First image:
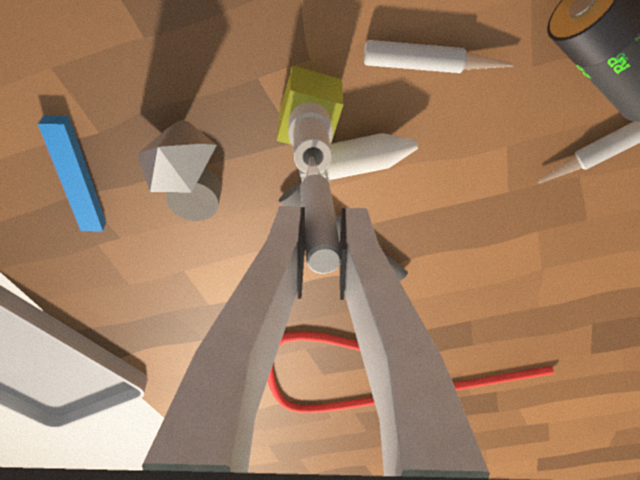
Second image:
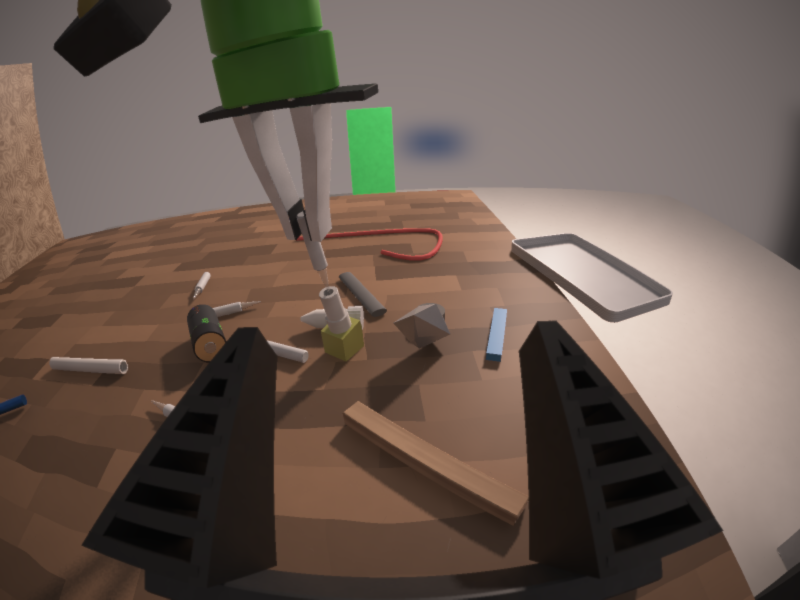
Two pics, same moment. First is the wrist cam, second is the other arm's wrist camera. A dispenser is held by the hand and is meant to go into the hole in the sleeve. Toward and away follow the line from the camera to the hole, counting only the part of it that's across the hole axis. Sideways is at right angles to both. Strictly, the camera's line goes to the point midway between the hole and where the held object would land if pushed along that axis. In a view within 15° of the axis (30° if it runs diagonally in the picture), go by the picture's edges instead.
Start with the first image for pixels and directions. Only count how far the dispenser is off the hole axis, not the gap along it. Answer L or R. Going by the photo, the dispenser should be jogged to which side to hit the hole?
R
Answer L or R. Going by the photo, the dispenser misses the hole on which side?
L
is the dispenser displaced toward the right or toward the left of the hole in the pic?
toward the left
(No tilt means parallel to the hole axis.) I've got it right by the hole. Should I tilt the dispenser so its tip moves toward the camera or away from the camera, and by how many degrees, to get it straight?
Tip away from the camera, 1.8°
